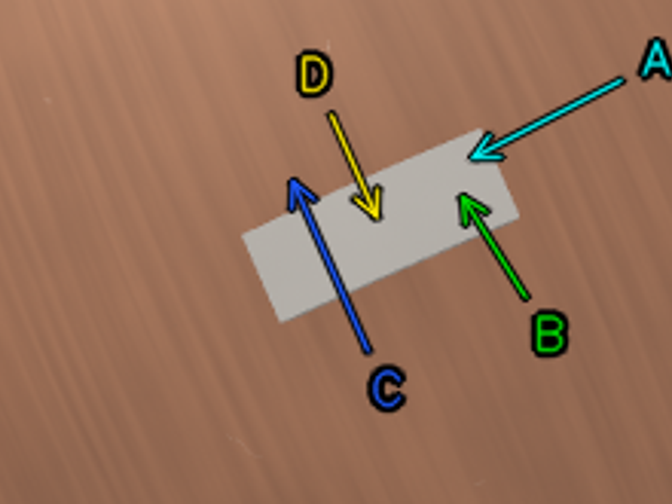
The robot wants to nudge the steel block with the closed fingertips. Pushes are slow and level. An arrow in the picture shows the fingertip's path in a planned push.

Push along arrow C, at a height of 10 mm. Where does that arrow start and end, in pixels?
From (368, 351) to (293, 181)

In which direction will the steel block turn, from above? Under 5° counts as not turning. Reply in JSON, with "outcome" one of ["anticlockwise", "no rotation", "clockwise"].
{"outcome": "clockwise"}
